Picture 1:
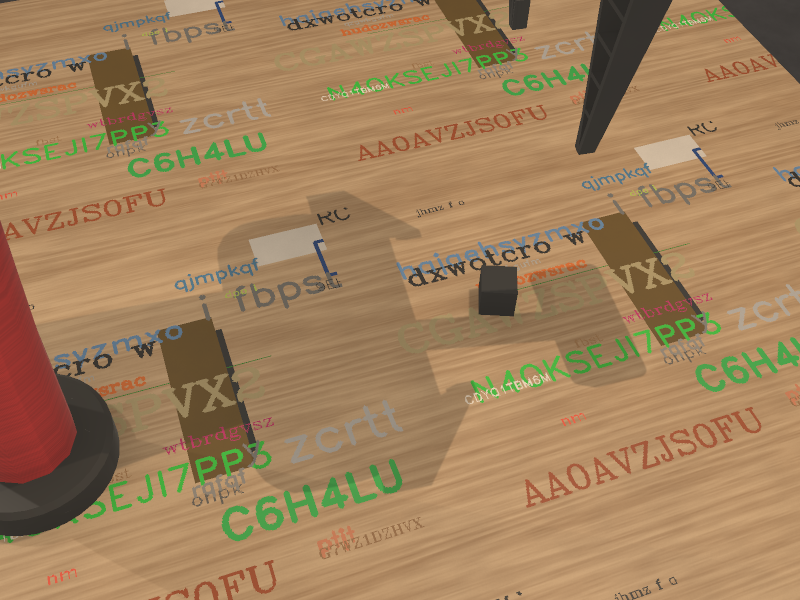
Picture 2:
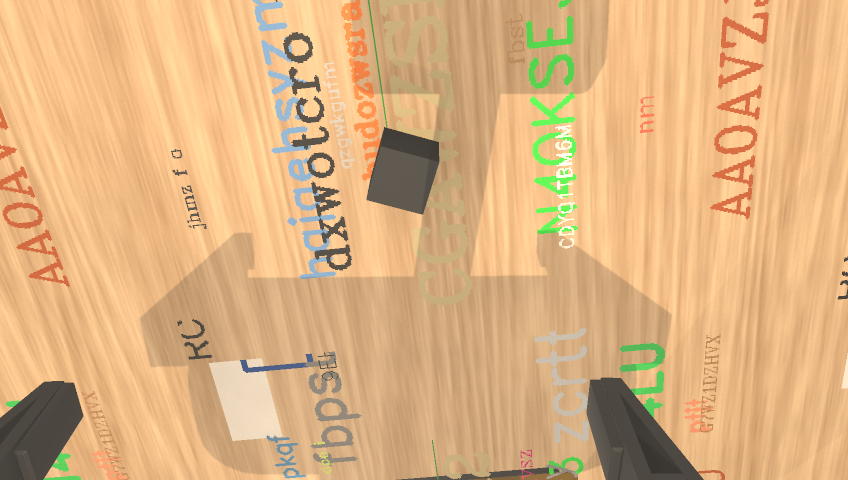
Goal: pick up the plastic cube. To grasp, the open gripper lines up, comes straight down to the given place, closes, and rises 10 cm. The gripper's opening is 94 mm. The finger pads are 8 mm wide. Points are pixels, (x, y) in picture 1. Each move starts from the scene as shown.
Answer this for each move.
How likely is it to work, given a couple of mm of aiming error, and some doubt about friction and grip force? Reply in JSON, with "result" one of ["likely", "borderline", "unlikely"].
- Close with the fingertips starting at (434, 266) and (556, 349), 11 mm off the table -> {"result": "unlikely"}
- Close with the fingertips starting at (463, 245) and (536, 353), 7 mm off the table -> {"result": "likely"}
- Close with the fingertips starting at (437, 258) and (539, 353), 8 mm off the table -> {"result": "unlikely"}
